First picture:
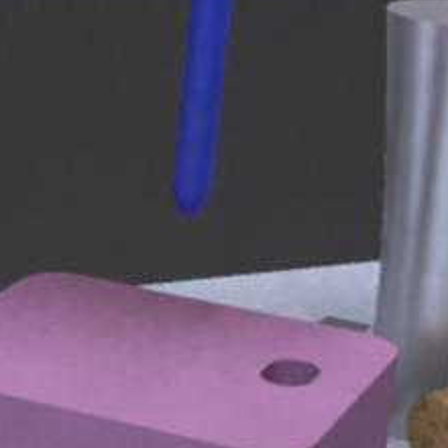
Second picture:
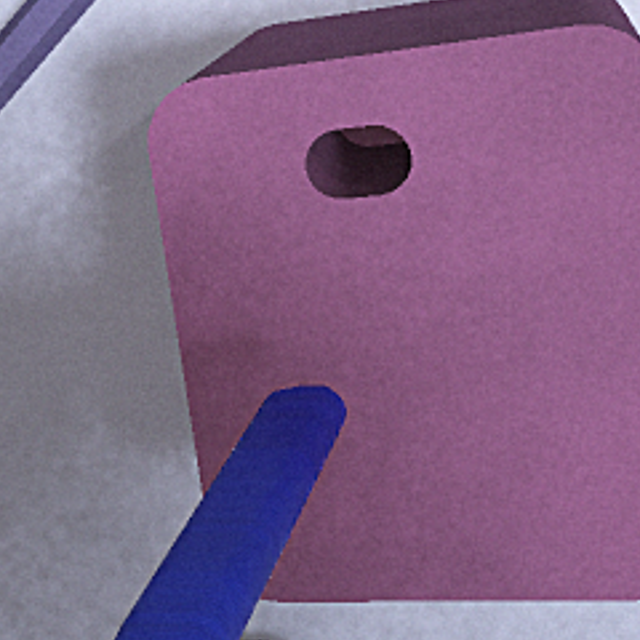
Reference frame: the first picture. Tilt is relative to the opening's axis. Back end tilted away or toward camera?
away
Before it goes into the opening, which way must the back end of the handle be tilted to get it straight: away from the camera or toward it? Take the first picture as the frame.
The back end must be tilted 4° toward the camera.
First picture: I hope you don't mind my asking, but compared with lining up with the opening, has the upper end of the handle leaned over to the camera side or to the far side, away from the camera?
Far side
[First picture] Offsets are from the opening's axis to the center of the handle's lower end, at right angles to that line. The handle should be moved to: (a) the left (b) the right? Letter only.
b
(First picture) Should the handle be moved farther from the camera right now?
No
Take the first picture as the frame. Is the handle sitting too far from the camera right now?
Yes
